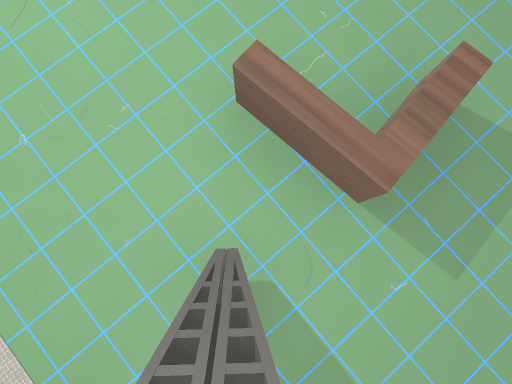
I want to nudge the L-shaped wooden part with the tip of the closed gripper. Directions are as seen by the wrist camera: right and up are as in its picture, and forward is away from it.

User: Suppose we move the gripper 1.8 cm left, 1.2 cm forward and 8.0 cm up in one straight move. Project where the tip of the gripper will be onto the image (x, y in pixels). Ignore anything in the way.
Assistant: (191, 84)

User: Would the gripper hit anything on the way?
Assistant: No.

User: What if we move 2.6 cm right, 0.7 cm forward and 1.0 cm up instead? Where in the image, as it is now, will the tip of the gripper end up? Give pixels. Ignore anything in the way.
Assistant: (285, 234)

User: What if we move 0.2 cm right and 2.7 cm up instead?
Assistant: (232, 197)

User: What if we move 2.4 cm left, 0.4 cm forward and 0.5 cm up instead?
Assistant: (173, 247)

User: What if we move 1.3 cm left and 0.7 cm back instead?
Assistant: (193, 265)

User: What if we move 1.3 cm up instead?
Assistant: (227, 231)
